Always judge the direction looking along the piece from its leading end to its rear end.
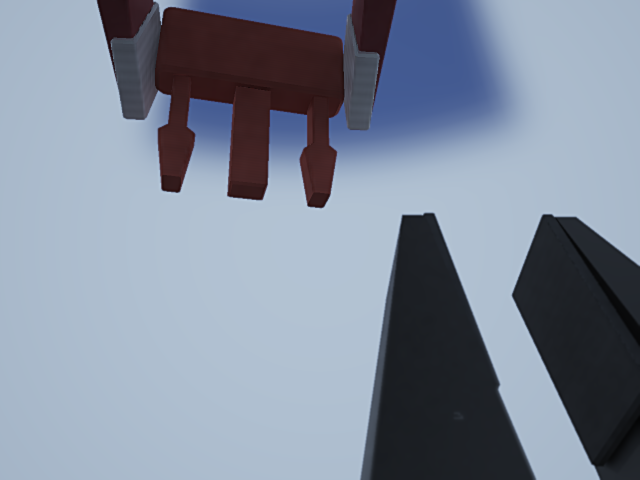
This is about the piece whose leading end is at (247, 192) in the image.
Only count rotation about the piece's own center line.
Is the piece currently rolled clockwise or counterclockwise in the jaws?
clockwise
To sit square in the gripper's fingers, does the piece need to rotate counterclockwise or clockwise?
counterclockwise
